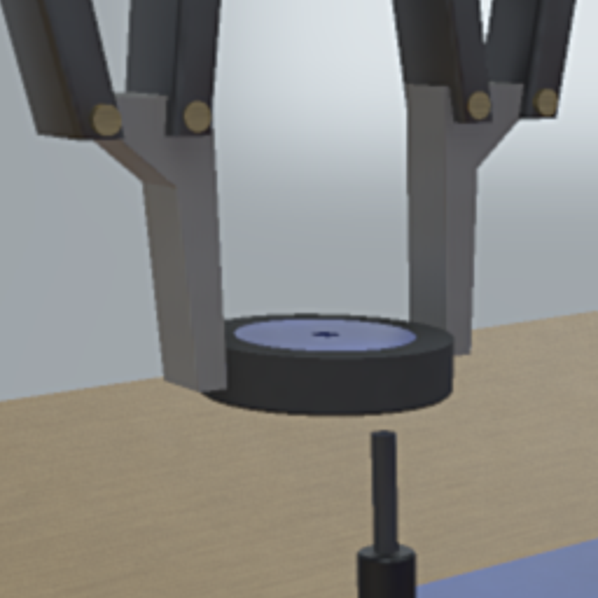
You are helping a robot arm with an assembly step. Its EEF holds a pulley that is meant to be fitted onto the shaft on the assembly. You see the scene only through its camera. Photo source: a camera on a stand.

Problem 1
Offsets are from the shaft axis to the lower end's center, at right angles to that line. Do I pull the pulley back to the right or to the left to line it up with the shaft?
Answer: right

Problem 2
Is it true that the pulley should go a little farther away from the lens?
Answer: No

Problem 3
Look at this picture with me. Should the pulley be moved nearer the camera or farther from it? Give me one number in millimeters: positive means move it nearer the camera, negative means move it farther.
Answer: +4.8 mm

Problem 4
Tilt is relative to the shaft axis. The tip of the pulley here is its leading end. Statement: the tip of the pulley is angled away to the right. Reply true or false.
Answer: false

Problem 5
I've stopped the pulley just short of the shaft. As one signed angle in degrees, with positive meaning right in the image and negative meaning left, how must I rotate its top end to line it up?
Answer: -2°
